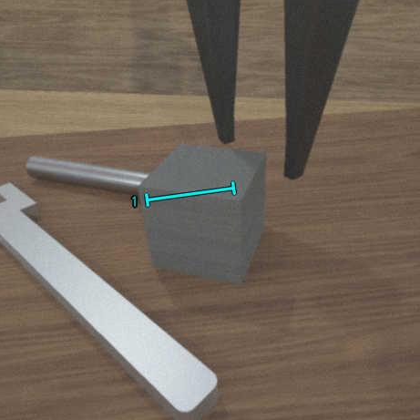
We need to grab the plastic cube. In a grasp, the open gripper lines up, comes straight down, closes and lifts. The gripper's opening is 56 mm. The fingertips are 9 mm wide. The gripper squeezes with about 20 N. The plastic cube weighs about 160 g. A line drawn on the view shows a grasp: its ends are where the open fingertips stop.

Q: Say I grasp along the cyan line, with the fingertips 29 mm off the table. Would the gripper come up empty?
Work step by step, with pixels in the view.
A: Open fingertips: (147, 200) and (233, 188)
Way in: a finger hits the plastic cube at (232, 149).
Answer: Yes
